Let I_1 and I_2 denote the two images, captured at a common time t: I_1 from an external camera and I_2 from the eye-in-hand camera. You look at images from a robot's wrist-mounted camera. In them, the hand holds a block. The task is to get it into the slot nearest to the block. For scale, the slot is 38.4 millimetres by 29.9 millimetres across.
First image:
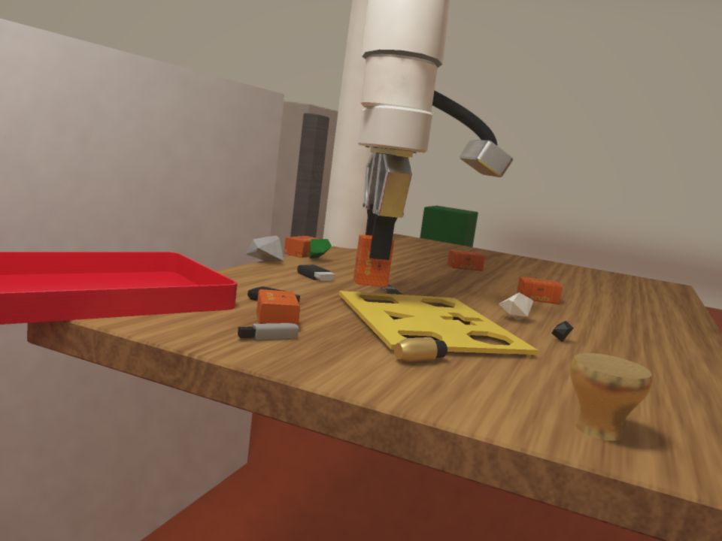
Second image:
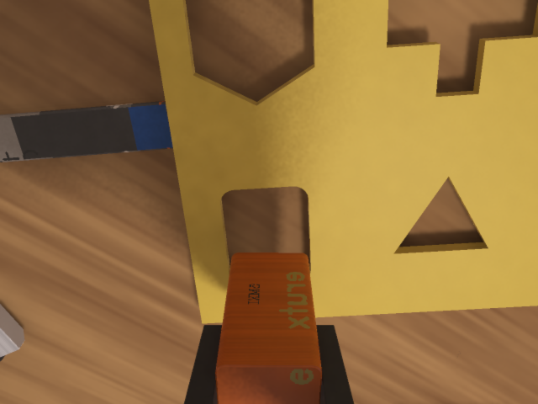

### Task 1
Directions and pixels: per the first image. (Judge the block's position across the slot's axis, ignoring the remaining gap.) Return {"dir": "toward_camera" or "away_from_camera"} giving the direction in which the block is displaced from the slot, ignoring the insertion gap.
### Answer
{"dir": "toward_camera"}
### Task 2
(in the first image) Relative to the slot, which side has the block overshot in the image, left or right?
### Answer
Left
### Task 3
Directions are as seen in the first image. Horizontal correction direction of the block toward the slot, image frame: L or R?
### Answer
R
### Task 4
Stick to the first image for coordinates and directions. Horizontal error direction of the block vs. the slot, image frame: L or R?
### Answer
L
